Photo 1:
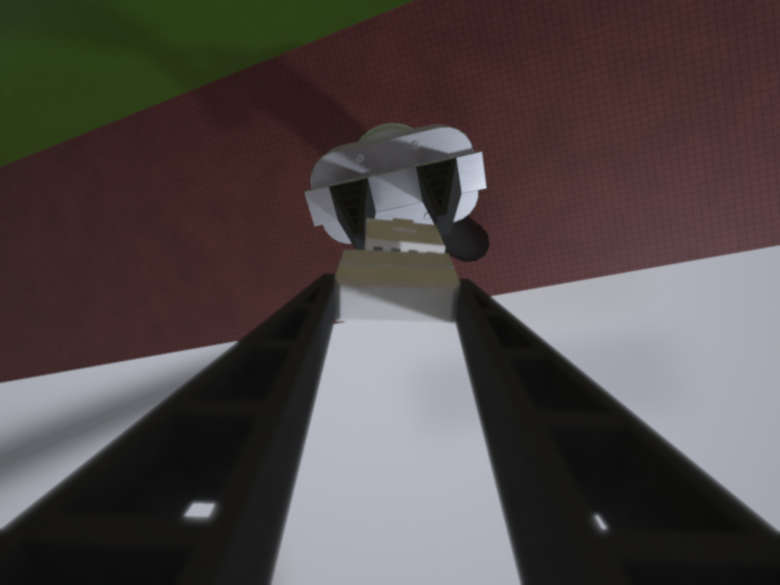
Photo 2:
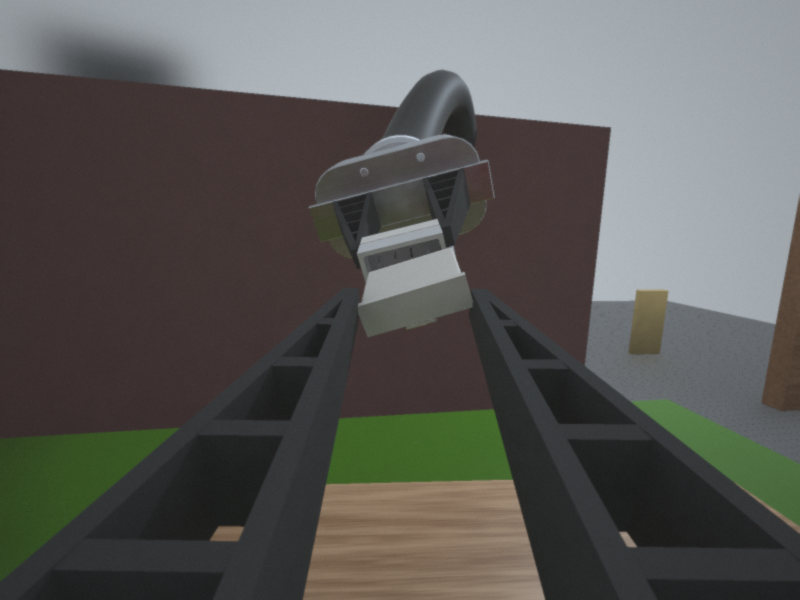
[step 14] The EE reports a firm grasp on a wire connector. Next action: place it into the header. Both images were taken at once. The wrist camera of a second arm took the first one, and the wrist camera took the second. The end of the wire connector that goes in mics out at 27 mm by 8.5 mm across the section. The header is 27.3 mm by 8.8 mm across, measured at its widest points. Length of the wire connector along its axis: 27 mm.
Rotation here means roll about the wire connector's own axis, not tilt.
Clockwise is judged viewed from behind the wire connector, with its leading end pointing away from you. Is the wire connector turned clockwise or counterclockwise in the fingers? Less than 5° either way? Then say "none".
Counterclockwise

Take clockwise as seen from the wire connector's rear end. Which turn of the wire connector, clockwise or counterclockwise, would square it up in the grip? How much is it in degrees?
18° clockwise

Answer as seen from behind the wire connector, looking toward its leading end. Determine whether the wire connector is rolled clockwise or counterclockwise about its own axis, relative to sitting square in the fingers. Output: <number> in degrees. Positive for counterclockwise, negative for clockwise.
18
